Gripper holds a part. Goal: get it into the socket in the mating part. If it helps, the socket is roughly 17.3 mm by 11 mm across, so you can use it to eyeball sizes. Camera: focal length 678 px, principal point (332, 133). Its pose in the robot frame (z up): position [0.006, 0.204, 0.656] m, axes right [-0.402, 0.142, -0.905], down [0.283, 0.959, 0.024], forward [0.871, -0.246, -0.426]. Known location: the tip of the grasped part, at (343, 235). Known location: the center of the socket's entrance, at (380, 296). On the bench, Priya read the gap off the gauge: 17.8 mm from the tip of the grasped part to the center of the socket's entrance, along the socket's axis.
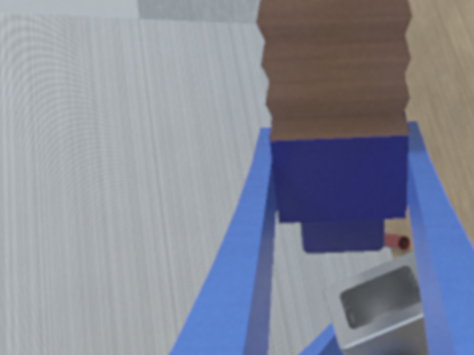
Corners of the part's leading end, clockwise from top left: (305, 221), (379, 218), (383, 251), (304, 254)
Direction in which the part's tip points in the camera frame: [0.04, 0.83, 0.56]
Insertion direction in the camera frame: [0.30, 0.74, 0.60]
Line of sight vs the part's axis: 47°
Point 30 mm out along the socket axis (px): (340, 204)
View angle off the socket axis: 39°
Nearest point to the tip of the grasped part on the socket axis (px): (357, 244)
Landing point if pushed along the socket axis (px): (366, 287)
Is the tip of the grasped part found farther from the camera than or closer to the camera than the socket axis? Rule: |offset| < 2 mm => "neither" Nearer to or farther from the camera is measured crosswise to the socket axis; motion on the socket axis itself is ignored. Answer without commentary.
Farther
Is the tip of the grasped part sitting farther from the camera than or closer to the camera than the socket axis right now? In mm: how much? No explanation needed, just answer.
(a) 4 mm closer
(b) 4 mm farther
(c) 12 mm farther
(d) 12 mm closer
b
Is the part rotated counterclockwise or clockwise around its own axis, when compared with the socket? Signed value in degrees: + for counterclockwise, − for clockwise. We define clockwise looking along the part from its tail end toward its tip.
-12
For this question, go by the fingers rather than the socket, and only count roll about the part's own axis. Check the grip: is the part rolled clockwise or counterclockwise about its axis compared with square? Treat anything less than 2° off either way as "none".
none
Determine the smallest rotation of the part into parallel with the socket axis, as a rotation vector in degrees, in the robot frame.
[-11, 12, 1]
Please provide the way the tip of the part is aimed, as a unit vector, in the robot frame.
[0.70, 0.66, -0.25]
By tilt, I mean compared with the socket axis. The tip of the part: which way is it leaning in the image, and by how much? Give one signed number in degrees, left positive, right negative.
16°
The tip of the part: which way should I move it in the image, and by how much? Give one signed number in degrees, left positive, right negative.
-16°
